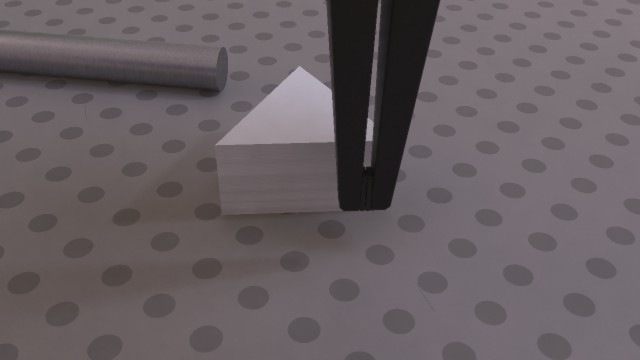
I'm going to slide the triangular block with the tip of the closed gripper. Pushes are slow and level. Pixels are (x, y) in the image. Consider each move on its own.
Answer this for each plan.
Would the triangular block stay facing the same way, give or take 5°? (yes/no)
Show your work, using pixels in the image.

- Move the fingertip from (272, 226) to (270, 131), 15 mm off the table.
Center of mass: (304, 148)
Looking along the push, its line passes 12 mm left of the center of mass.
Pushing on the left turns it clockwise.
Answer: no

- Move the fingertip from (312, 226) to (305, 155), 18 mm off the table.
Center of mass: (304, 148)
The line of the push goes through the center of mass.
That leaves almost no lever to turn it.
Answer: yes

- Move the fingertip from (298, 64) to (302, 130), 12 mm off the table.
Center of mass: (304, 148)
The line of the push goes through the center of mass.
That leaves almost no lever to turn it.
Answer: yes
